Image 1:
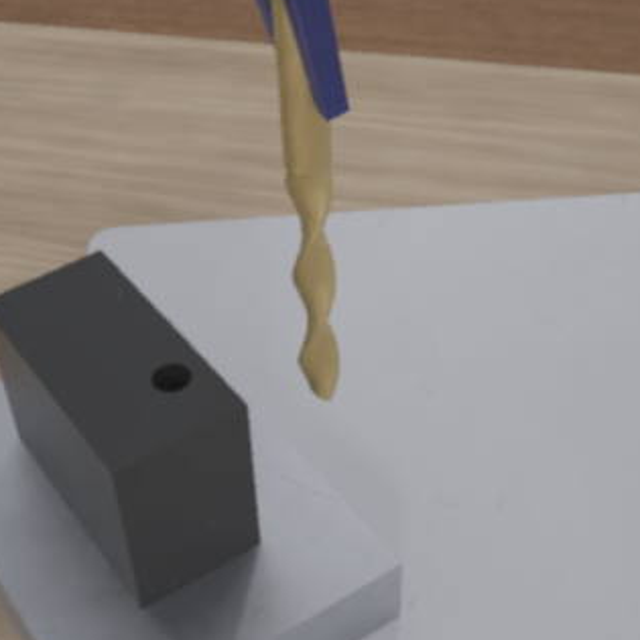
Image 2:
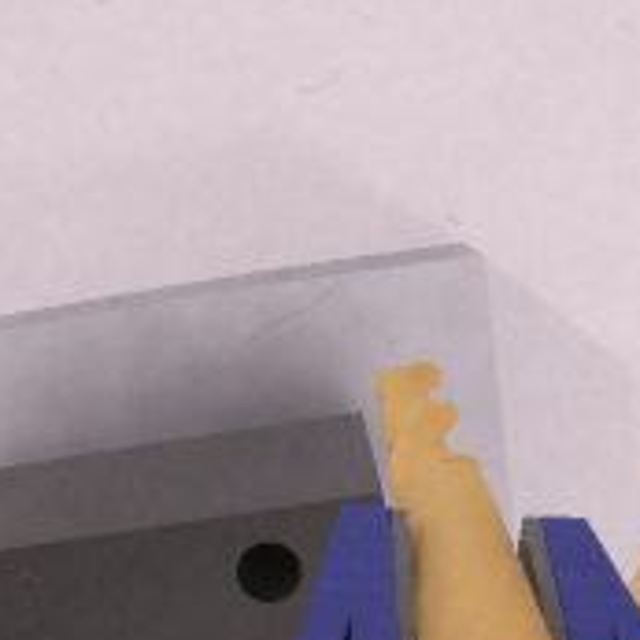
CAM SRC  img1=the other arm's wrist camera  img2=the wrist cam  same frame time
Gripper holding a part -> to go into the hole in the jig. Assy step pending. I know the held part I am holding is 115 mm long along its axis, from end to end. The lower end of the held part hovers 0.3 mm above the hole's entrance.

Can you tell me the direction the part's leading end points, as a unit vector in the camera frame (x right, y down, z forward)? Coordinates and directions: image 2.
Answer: [0.04, -0.35, 0.94]
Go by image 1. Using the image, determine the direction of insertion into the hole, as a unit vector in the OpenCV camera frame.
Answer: [0.08, 0.72, 0.69]
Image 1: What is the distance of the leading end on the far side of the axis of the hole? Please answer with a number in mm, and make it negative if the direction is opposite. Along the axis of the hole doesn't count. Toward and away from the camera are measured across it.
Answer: -9.0
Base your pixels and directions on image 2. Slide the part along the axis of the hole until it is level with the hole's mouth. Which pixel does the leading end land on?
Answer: (408, 379)
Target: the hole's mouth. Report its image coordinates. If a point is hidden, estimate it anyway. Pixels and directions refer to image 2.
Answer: (269, 572)
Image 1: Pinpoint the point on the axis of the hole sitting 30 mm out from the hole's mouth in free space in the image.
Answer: (157, 285)
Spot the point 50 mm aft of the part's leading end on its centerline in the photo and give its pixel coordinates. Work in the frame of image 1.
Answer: (310, 218)
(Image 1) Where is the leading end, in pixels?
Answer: (320, 388)
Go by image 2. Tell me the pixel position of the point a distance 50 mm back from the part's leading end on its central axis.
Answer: (434, 471)
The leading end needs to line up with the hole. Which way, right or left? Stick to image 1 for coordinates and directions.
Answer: left
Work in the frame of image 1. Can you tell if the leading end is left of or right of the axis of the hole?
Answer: right
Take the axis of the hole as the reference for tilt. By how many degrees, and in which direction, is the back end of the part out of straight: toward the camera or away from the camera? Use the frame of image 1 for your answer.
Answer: 2°, away from the camera
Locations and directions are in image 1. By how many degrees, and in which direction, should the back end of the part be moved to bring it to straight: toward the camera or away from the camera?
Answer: 2°, toward the camera
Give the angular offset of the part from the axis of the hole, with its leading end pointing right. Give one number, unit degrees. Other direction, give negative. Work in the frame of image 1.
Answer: 1
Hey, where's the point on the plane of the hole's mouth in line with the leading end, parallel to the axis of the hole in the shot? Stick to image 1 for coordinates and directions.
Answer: (320, 389)
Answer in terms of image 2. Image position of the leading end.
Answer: (408, 379)
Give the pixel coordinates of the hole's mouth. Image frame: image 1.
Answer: (171, 377)
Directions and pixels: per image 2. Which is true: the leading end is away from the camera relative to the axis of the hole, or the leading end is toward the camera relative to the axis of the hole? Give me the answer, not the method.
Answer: toward
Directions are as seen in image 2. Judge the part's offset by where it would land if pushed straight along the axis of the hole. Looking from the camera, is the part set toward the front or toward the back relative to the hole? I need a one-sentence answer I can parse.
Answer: It is set toward the front.
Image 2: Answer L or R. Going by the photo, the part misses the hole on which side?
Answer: R
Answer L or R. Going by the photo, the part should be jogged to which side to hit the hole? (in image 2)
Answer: L
